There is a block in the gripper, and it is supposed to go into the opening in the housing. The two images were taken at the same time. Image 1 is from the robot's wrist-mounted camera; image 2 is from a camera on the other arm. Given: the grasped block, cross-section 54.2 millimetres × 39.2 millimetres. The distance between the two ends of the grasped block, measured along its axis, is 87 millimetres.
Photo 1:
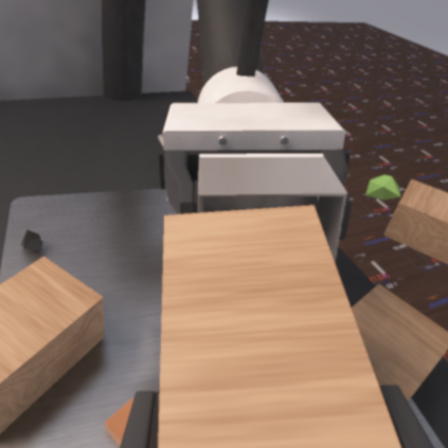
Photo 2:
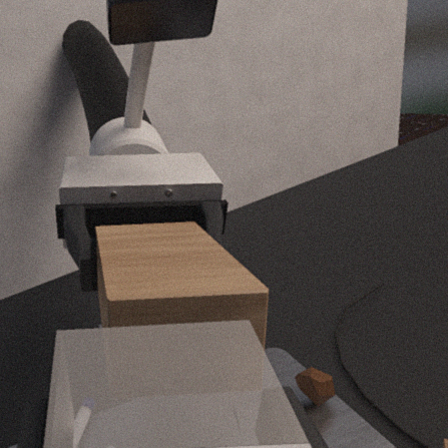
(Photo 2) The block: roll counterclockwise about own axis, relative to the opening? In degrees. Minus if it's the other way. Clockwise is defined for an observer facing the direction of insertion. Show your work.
Across its tip, its midline runs from (111, 351) to (263, 342)
Matched to the opening, that would run from (111, 354) to (263, 340)
So it's rolled about 2° counterclockwise
Final answer: 2

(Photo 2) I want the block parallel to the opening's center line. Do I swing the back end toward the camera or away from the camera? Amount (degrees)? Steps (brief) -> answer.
Tip at (188, 347)
50 mm back along its center line: (158, 285)
If it were straight, that would be at (164, 261)
The difference has a component of 20.5 px away from the camera
At about 1.73 px/mm, that's 20.5 / 1.73 = 11.8 mm
Its back end leans asin(11.8 / 50) = 14° that way, so its tip points toward the camera
Final answer: Toward, 14°

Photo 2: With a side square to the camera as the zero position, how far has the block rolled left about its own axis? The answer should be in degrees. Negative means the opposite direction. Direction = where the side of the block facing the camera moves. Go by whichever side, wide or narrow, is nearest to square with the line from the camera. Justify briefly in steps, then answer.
Across its tip, its midline runs from (111, 351) to (263, 342)
Square to the camera, that would run from (118, 378) to (259, 315)
So it's rolled about 24° right
Final answer: -24

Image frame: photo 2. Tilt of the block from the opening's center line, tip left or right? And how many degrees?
Right, 6°

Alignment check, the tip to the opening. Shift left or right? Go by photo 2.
Left

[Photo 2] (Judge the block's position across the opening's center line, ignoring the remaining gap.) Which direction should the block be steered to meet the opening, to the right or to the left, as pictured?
It should be steered to the left.
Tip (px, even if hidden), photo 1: (238, 244)
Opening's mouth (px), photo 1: (268, 239)
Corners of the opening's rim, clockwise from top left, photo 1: (201, 196), (343, 196), (329, 278), (202, 278)
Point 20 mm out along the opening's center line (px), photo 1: (275, 270)
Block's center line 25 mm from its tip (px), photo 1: (246, 298)
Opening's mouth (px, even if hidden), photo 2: (152, 372)
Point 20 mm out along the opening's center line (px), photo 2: (145, 328)
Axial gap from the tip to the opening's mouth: 7.4 mm
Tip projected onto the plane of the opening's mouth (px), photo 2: (192, 364)
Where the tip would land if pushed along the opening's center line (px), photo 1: (237, 234)

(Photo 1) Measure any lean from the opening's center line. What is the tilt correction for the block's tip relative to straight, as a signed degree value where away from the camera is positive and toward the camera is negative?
+15°

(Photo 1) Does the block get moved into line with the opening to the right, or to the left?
right

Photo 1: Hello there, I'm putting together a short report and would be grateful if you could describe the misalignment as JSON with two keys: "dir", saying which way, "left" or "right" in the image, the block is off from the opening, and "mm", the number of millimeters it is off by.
{"dir": "left", "mm": 12.4}
